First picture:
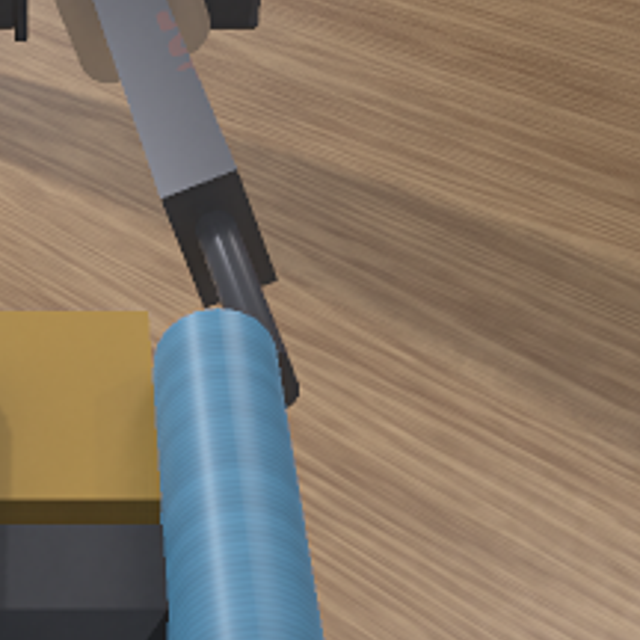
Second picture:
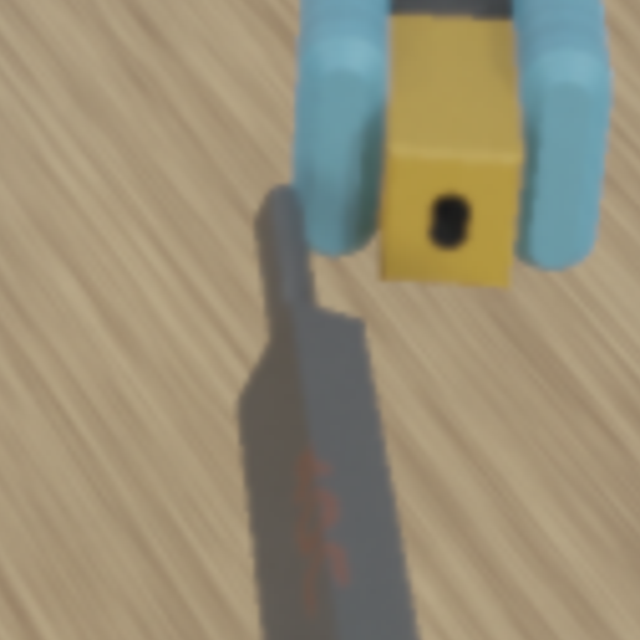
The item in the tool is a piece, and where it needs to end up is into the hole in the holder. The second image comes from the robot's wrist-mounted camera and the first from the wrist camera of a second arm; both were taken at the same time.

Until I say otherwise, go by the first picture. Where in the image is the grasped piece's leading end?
[273, 380]
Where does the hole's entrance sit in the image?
[65, 390]
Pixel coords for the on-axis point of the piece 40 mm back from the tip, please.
[148, 50]
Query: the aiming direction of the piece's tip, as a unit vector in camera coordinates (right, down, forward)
[0.12, 0.55, -0.82]
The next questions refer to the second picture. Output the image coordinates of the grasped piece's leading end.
[277, 209]
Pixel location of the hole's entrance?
[449, 221]
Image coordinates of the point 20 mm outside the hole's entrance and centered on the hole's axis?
[456, 440]
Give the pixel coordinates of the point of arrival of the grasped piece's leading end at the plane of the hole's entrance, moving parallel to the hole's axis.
[277, 206]
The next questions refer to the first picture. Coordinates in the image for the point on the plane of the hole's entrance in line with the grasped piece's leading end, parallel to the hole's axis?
[274, 384]
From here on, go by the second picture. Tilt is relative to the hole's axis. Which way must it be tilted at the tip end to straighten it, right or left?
right
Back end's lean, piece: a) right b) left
a
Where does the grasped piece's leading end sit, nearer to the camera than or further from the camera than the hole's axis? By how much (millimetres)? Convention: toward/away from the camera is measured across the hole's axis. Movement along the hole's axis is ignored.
nearer, 0.8 mm
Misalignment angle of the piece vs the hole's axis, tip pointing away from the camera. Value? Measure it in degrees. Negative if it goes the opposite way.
-1
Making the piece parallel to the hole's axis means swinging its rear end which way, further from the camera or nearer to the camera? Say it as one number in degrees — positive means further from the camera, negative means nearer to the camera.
-1
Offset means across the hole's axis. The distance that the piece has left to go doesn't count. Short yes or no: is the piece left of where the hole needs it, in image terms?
Yes
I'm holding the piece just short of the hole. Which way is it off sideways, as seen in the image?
Left.
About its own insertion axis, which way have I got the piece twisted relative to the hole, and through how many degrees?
Clockwise, through 20 degrees.
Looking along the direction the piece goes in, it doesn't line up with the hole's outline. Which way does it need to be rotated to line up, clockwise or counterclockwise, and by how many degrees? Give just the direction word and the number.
counterclockwise 20
